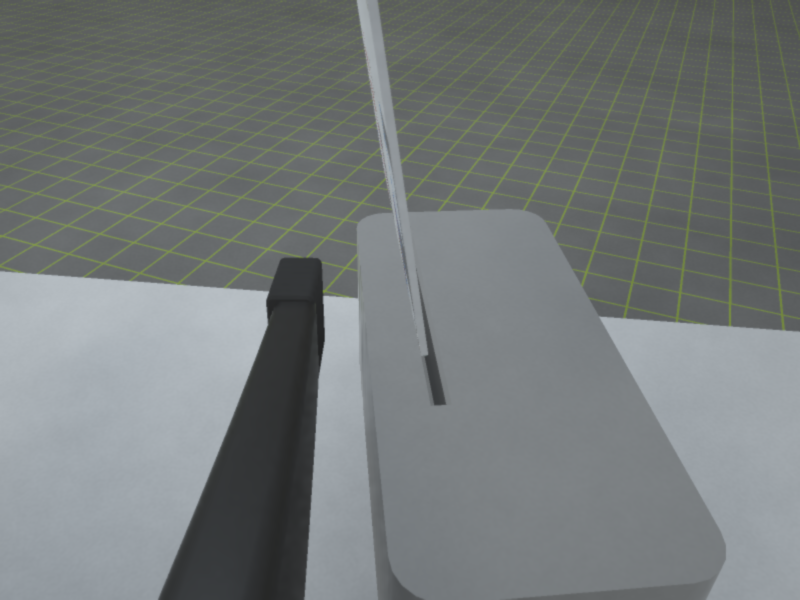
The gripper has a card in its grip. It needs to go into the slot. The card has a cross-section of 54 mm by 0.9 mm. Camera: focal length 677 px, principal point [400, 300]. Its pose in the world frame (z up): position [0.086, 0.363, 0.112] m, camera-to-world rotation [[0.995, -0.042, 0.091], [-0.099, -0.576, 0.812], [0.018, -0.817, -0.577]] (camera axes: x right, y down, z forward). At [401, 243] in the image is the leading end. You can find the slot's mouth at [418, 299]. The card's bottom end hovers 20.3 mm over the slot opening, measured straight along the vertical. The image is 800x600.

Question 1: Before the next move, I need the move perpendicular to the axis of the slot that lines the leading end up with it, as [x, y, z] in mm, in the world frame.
[5.0, 13.2, 0.0]
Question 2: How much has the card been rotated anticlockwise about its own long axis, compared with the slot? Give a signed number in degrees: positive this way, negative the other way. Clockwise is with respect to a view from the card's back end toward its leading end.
0
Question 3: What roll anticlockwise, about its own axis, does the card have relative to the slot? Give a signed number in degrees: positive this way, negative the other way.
0
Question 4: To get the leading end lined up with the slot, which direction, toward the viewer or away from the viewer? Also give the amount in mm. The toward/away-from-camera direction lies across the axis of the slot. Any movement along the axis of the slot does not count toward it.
14 mm away
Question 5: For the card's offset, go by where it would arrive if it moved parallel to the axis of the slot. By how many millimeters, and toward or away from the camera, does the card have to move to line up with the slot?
14 mm away from the camera.
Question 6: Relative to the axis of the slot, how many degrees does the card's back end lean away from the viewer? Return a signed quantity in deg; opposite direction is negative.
-1
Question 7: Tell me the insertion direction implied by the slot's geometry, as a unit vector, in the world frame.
[0.00, 0.00, -1.00]
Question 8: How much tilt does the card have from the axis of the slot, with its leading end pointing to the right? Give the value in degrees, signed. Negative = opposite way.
9
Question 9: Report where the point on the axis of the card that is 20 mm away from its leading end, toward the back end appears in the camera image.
[382, 118]
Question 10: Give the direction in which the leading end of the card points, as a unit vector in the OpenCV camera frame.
[0.13, 0.80, 0.59]
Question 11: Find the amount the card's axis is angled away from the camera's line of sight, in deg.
59
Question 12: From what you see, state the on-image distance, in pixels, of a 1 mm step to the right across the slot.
5.3
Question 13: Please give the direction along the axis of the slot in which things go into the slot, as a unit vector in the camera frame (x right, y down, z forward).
[-0.02, 0.82, 0.58]
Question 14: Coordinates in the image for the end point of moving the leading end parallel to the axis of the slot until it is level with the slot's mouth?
[399, 345]
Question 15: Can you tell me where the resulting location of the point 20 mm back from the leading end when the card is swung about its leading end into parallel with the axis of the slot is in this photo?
[404, 116]
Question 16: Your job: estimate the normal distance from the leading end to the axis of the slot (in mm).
14
